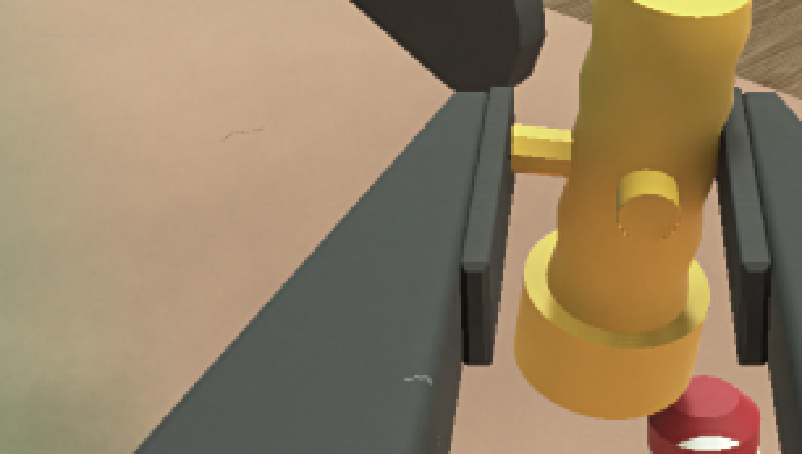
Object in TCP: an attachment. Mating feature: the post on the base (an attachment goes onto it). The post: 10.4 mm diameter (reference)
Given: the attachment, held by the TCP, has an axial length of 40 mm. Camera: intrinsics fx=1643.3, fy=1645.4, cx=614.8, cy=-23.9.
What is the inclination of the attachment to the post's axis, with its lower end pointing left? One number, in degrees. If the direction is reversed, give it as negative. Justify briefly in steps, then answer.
Lower end at [603, 353]
30 mm back along its center line: [657, 82]
If it were straight, that would be at [602, 49]
The difference has a component of 56.6 px right
At about 12.13 px/mm, that's 56.6 / 12.13 = 4.7 mm
Its upper end leans asin(4.7 / 30) = 9° that way, so its lower end points left
=> +9
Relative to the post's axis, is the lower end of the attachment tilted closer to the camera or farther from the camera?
Farther
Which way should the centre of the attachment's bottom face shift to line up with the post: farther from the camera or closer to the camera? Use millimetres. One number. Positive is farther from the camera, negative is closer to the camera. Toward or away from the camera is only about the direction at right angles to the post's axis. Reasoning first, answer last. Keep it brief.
Lower end at [603, 353], post at [704, 396]
Gap along the axis ≈ 4.6 mm
Pushed straight on, it lands at [603, 396]
Its miss has a component of 2.1 px closer to the camera
Scale that way ≈ 6.61 px/mm
Offset = 2.1 / 6.61 = 0.3 mm
=> +0.3
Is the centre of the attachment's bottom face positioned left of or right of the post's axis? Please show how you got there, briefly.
Lower end at [603, 353], post at [704, 396]
Gap along the axis ≈ 4.6 mm
Pushed straight on, it lands at [603, 396]
Its miss has a component of 101.3 px left
Scale that way ≈ 10.94 px/mm
Offset = 101.3 / 10.94 = 9.3 mm
=> Left
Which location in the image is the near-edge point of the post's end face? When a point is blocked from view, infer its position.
[705, 417]
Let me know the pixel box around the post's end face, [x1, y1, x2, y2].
[669, 375, 739, 417]
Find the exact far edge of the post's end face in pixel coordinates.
[703, 375]
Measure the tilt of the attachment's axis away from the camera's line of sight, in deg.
47
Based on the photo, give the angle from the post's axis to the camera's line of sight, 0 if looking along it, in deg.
54
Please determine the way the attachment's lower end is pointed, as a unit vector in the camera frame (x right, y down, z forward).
[-0.15, 0.85, 0.51]
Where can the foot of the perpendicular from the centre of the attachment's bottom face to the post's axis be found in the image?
[705, 353]
